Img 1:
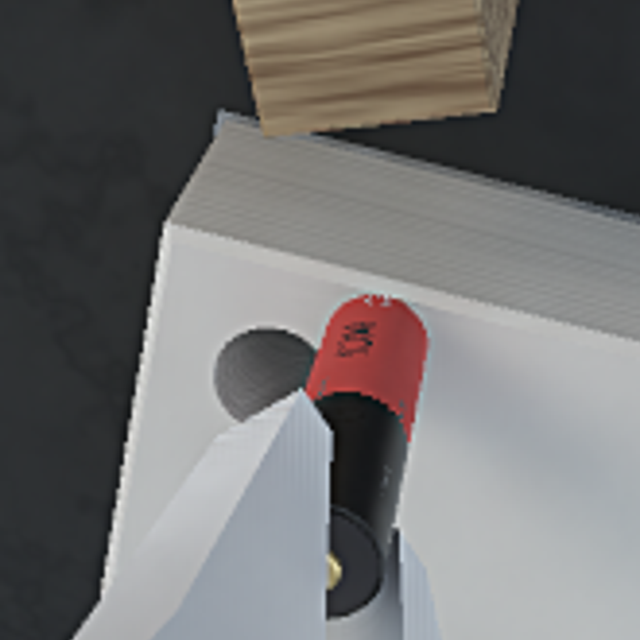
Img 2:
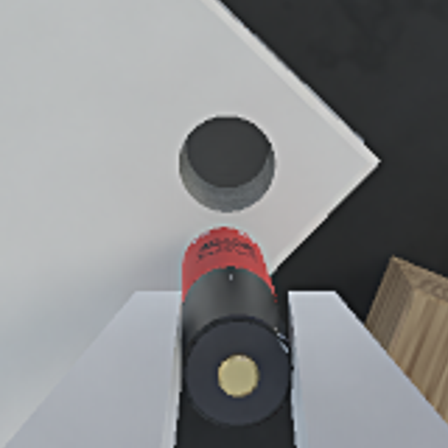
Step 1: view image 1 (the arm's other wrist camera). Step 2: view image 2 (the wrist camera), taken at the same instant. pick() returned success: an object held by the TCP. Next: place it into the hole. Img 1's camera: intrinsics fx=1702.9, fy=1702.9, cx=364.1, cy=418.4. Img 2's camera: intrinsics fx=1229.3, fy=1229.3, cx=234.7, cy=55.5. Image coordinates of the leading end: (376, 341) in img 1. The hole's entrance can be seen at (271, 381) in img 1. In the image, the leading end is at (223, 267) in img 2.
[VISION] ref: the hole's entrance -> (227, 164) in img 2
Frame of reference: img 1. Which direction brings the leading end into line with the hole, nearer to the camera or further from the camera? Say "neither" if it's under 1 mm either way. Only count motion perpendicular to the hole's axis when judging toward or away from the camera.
further
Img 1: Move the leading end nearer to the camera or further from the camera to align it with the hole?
further
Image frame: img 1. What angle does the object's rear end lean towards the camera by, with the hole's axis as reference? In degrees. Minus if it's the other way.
3
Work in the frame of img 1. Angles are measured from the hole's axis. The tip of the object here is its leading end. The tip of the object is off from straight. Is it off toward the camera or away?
away
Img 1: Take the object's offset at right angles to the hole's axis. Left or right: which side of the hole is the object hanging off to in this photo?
right
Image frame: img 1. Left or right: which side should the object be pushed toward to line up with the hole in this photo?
left
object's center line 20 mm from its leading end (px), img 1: (353, 429)
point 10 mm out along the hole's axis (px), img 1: (254, 427)
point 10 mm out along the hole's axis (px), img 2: (226, 171)
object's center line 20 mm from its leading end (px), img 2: (228, 307)
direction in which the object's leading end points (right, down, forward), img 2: [-0.04, -0.04, 1.00]
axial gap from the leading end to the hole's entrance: 2.3 mm
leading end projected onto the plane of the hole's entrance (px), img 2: (223, 264)
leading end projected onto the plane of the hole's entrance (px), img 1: (379, 331)
